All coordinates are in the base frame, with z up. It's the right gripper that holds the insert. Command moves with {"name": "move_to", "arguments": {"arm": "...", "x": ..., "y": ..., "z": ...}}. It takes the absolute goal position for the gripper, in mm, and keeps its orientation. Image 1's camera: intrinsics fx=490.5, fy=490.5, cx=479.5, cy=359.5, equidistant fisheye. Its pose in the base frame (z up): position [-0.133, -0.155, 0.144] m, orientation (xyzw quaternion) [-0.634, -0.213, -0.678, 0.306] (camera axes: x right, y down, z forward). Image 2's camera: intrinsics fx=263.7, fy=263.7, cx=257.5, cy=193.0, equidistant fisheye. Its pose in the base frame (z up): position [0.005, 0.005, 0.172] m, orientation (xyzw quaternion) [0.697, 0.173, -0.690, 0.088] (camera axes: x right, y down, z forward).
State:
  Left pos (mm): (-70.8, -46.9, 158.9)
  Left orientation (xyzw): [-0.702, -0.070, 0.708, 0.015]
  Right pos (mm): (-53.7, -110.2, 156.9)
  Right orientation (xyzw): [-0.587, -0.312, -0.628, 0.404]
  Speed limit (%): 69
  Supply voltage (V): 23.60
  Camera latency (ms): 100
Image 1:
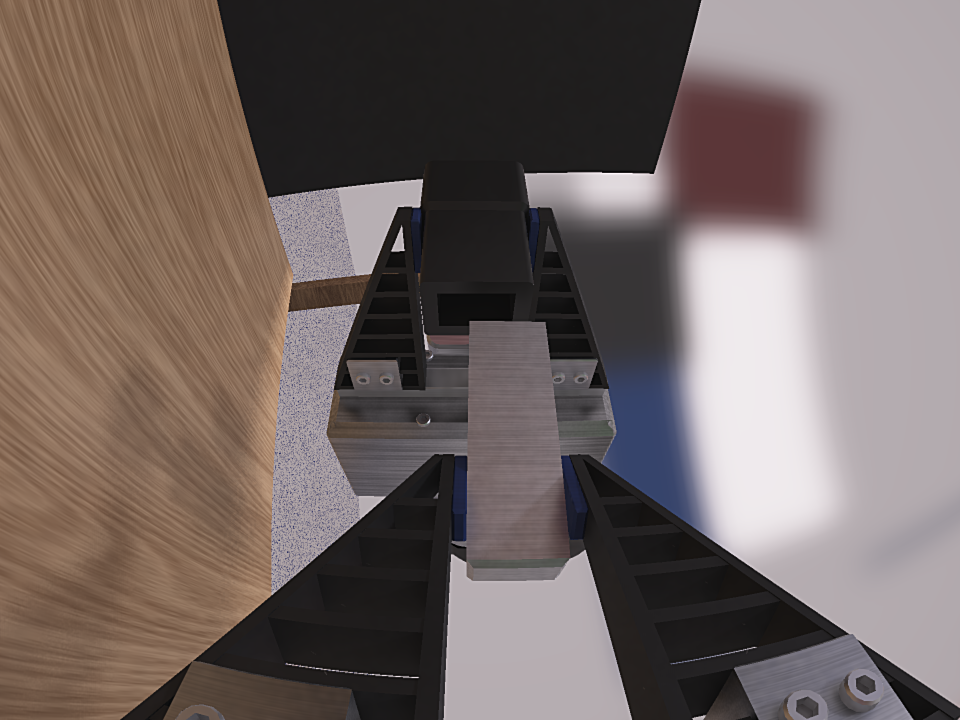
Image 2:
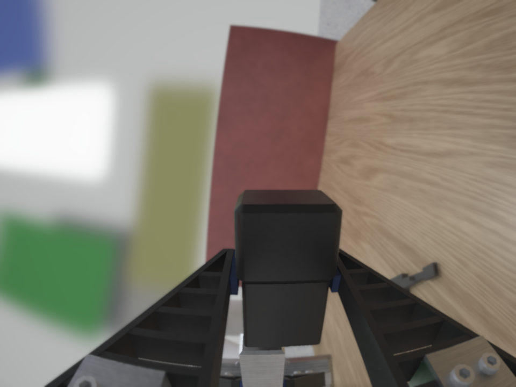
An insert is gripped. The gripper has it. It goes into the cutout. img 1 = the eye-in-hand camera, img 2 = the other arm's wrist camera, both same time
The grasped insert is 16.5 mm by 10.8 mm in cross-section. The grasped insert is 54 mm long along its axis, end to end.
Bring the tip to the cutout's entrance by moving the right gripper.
{"name": "move_to", "arguments": {"arm": "right", "x": -54.9, "y": -102.4, "z": 151.2}}

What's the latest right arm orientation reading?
[-0.587, -0.312, -0.628, 0.404]
